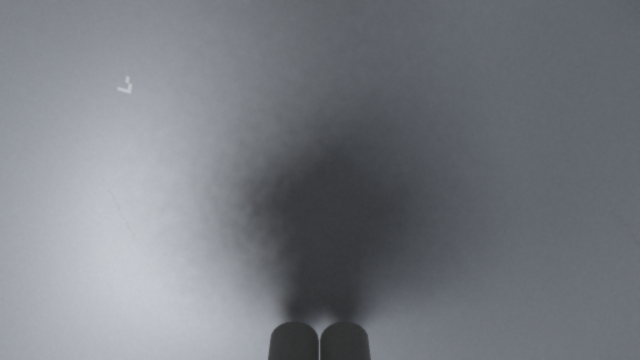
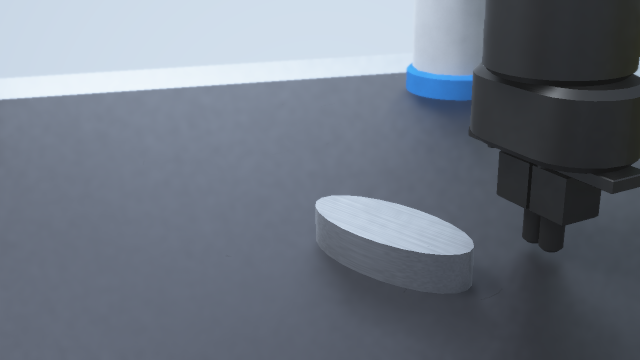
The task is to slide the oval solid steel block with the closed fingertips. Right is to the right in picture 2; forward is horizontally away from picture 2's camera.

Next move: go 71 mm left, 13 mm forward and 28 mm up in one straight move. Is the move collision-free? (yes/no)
yes
